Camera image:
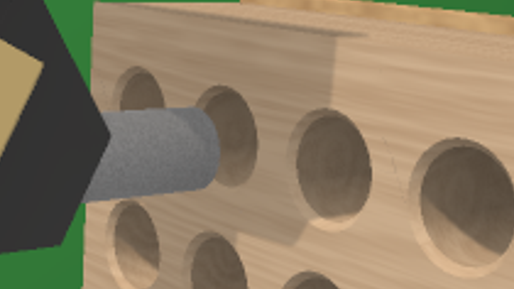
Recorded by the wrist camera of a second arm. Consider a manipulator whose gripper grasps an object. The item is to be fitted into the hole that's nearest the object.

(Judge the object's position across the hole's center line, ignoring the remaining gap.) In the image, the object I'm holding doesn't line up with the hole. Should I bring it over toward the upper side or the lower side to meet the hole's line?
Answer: upper

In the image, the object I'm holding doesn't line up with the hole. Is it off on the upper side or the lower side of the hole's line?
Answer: lower
